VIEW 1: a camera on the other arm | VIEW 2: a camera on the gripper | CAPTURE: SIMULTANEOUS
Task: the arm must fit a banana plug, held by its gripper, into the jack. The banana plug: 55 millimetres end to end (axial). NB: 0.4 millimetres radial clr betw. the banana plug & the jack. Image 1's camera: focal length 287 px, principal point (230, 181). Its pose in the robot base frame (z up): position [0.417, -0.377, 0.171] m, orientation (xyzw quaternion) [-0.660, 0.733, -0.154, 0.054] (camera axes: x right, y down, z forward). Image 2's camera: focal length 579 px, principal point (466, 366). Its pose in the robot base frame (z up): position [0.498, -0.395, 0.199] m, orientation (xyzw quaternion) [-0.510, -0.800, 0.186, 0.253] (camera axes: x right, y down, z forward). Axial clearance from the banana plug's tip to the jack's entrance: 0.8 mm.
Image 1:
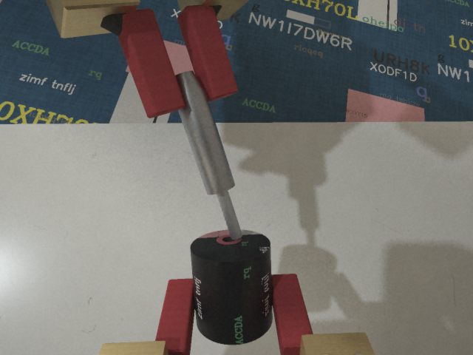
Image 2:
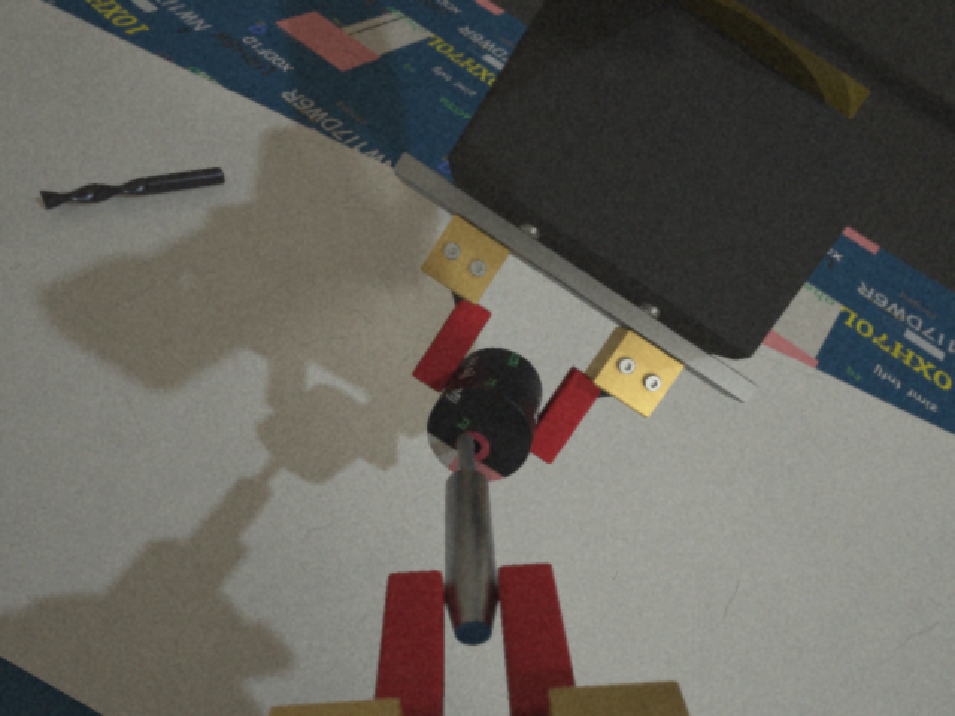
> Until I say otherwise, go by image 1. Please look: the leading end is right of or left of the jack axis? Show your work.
Leading end at (237, 238), jack at (229, 239)
Gap along the axis ≈ 0.8 mm
Pushed straight in, it lands at (237, 240)
Its miss has a component of 8.3 px right
Scale that way ≈ 2.93 px/mm
Offset = 8.3 / 2.93 = 2.8 mm
Answer: right

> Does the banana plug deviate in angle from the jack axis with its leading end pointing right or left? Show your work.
Leading end at (237, 238)
50 mm back along its center line: (188, 90)
If it were straight, that would be at (229, 83)
The difference has a component of 41.2 px left
At about 3.3 px/mm, that's 41.2 / 3.3 = 12.5 mm
Its tail end leans asin(12.5 / 50) = 14° that way, so its leading end points right
Answer: right

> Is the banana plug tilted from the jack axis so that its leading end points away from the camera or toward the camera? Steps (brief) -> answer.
If it were straight, the banana plug would be seen about 68° from end-on
It's seen about 66° from end-on
Its tail end leans 68 - 66 = 2° toward the camera, so its leading end points away from the camera
Answer: away

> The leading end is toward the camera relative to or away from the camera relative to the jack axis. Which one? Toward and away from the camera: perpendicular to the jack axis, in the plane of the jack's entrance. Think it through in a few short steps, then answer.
Image 1: leading end at (237, 238), jack at (229, 239)
Image 2: leading end at (465, 438), jack at (472, 446)
Let g be the gap along the axis, d the offset away from image 1's camera, and s the offset to the right in image 1
s ≈ 2.8 mm
In image 1 it looks 0.2 mm out along the axis: 0.93 g + 0.37 d - 0.01 s = 0.2
In image 2 it looks -1.2 mm out along the axis: 0.54 g + 0.82 d - 0.17 s = -1.2
Solving: g = 0.8 mm, d = -1.4 mm
Answer: toward
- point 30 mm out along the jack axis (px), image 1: (224, 151)
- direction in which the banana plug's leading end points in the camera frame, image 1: [0.30, 0.93, 0.22]
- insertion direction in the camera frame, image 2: [0.21, -0.39, 0.90]
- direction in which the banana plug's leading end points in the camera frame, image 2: [-0.03, -0.48, 0.88]
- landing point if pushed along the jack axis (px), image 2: (465, 436)

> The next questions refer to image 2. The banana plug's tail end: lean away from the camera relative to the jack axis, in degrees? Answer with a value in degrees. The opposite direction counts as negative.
0
